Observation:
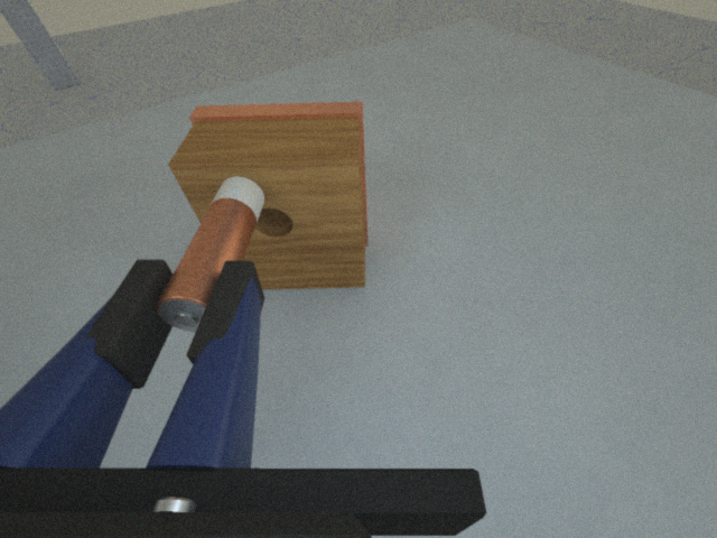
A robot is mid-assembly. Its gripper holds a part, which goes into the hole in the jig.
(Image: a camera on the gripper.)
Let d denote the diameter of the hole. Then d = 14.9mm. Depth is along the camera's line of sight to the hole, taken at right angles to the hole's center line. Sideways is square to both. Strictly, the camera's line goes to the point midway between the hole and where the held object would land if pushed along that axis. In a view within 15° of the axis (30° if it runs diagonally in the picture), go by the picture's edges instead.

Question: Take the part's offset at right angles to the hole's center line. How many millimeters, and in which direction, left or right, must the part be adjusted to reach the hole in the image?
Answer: 12.2 mm, right

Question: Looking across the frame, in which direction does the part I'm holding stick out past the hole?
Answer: To the left.

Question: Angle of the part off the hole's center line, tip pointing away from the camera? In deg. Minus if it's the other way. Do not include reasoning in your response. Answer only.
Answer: 3.5

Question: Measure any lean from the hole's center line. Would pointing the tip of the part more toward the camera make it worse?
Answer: No

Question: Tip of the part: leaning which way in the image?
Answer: Right

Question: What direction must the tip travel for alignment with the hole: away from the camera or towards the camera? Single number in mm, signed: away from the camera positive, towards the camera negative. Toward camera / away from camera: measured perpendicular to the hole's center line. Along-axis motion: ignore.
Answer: 11.4

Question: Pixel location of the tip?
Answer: (243, 194)

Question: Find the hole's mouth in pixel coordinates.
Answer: (272, 224)

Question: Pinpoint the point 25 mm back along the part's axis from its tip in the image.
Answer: (220, 244)

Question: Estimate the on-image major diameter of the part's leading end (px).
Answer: 46

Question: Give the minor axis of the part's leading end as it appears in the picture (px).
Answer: 33

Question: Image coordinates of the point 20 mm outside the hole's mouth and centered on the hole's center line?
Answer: (261, 265)

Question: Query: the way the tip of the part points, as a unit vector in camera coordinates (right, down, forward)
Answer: [0.00, -0.71, 0.70]

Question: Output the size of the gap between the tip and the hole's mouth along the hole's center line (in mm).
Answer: 1.5

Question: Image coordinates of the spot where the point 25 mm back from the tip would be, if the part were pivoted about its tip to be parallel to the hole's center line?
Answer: (223, 249)

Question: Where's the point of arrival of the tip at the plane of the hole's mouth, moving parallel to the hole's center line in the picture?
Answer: (244, 191)
